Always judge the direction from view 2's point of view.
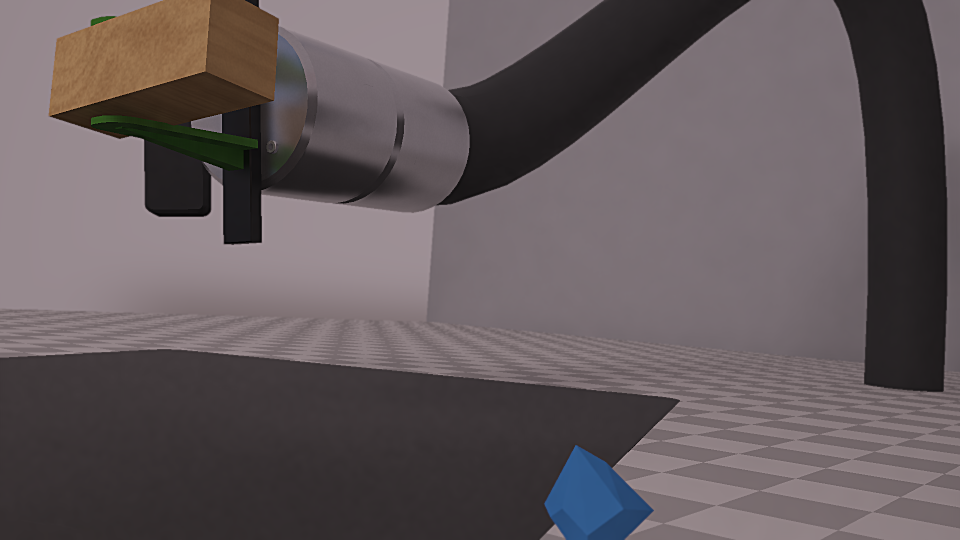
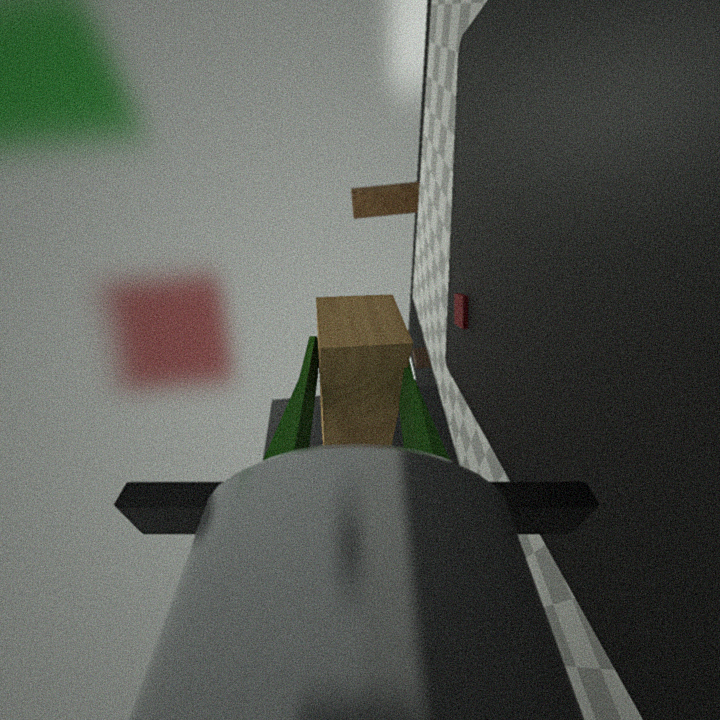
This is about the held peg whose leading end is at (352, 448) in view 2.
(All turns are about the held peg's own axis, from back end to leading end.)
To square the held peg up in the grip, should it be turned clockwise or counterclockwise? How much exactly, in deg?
8° clockwise
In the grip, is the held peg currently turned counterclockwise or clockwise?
counterclockwise
